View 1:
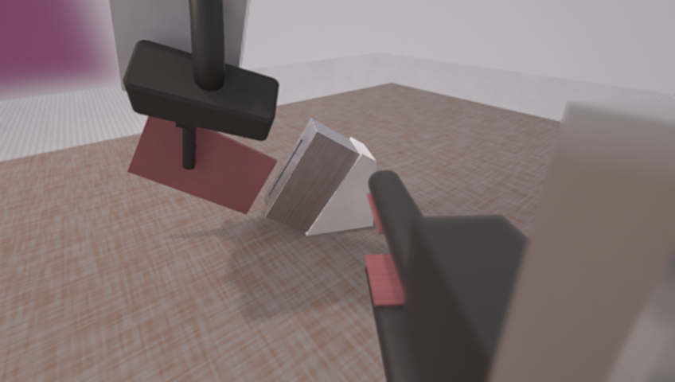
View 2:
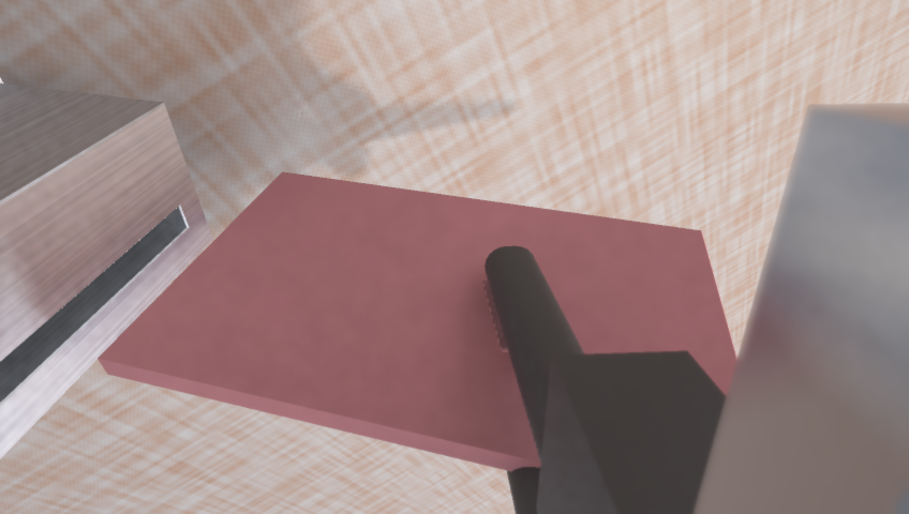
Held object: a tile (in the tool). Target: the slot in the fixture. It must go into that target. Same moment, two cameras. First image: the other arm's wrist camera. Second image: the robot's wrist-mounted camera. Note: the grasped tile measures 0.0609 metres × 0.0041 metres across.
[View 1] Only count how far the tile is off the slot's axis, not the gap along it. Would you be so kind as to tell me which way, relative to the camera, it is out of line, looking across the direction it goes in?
Away from the camera

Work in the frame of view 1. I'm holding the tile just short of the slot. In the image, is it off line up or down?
down
